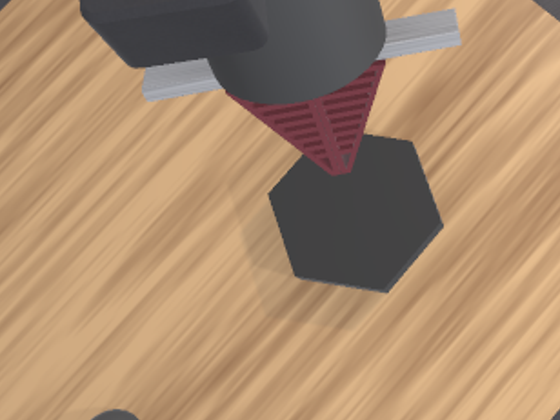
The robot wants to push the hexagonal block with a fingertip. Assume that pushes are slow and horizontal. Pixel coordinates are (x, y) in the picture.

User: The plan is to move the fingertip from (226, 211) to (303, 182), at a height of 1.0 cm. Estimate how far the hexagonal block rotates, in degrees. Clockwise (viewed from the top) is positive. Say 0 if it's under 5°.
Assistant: 15
